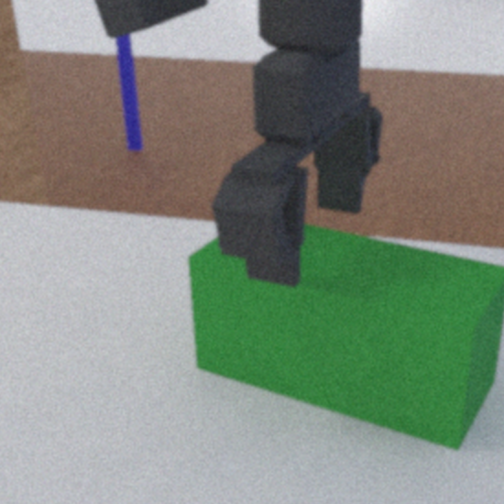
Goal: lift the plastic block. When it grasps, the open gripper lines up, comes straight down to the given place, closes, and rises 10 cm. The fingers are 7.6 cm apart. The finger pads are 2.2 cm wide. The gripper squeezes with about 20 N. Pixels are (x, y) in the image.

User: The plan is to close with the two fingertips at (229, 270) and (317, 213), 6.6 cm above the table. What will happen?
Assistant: The fingers miss it, and close on air.
